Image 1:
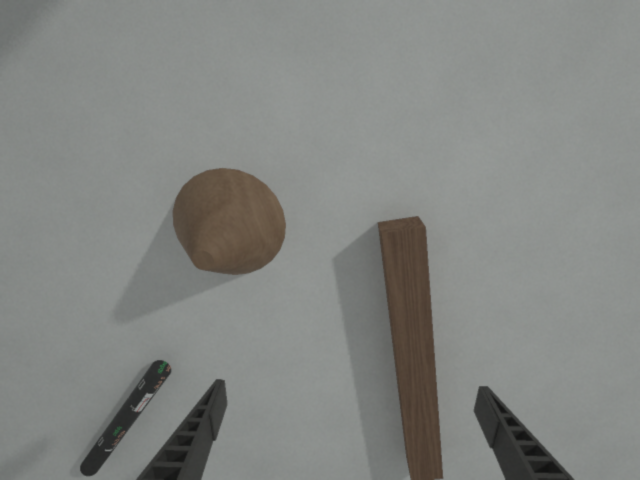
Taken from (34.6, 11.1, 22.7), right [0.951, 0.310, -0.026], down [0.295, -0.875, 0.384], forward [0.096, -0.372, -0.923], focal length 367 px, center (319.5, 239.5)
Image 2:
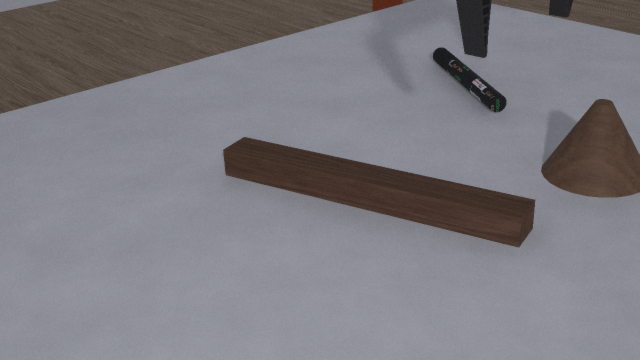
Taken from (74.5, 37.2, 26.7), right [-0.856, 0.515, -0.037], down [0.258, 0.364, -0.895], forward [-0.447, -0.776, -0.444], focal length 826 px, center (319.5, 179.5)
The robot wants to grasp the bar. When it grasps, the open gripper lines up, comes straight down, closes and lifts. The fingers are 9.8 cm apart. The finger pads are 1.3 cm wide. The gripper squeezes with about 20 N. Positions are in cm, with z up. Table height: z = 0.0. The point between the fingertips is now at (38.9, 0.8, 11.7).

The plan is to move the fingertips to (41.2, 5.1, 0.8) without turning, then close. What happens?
It's held firmly, and lifts cleanly.

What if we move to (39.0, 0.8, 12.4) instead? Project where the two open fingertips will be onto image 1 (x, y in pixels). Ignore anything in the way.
(223, 407) and (485, 414)

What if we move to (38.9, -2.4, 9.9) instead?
(222, 410) and (430, 416)
